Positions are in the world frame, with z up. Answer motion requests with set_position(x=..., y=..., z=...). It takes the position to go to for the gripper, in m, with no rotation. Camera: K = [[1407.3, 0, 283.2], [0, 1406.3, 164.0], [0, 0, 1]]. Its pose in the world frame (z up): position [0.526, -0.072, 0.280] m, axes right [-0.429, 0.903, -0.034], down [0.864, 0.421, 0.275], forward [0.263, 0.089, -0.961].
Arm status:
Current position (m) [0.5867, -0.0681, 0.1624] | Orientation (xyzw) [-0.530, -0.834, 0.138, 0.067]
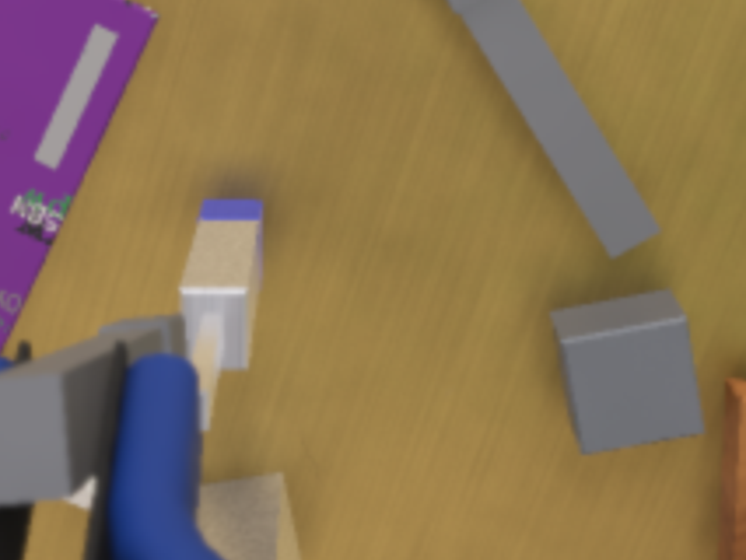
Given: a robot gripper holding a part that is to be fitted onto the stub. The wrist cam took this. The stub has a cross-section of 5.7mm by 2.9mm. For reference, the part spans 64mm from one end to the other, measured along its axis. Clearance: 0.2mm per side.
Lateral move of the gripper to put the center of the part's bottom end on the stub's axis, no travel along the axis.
set_position(x=0.5946, y=-0.0599, z=0.1624)

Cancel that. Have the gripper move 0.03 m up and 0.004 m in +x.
set_position(x=0.5907, y=-0.0681, z=0.1924)

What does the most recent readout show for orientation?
[-0.530, -0.834, 0.138, 0.067]
